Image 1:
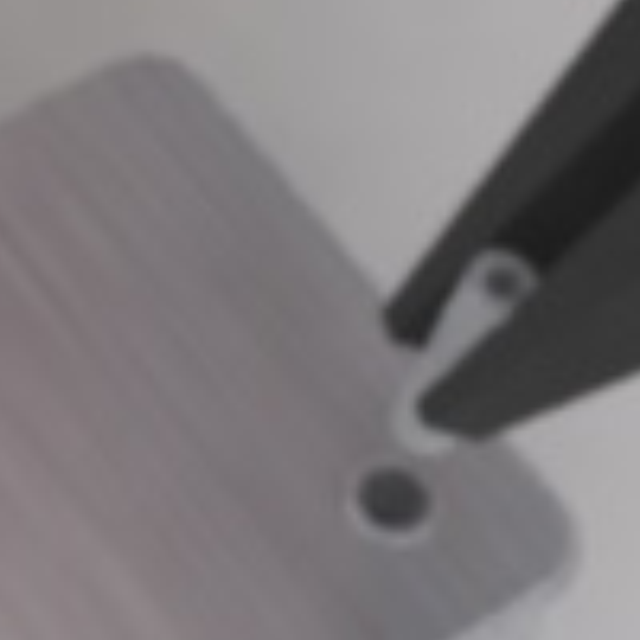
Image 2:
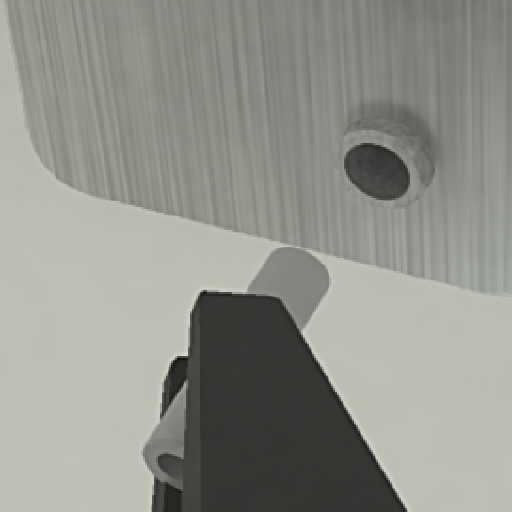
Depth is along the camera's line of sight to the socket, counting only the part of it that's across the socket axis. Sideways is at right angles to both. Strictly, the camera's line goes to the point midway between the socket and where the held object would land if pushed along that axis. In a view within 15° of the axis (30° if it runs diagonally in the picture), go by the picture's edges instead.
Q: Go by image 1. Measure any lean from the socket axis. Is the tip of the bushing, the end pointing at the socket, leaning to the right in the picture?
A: No
